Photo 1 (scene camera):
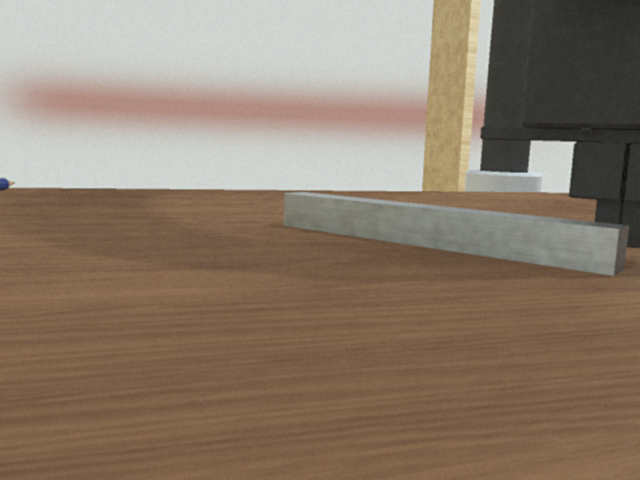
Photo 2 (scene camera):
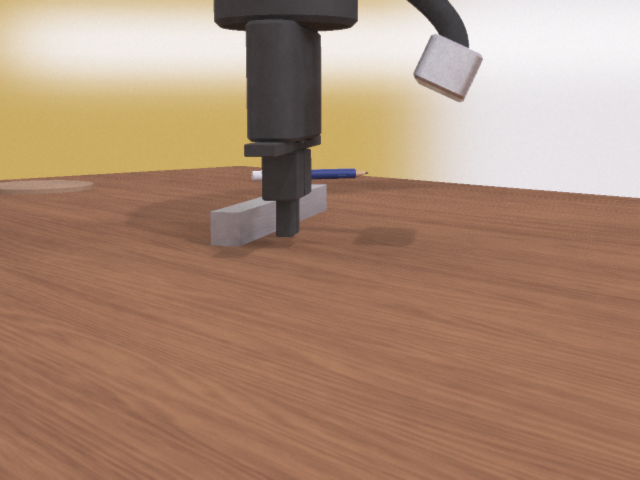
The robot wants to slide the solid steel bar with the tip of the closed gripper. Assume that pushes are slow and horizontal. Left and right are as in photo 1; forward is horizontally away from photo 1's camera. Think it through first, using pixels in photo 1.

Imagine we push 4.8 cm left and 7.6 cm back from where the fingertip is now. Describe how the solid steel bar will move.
Center of mass: [427, 225]
Path: [618, 245] to [584, 279]
Looking along the push, its line passes 8.2 cm left of the center of mass.
Pushing on the left turns it clockwise.
Answer: It slides, and turns clockwise by about 30° (seen from above).
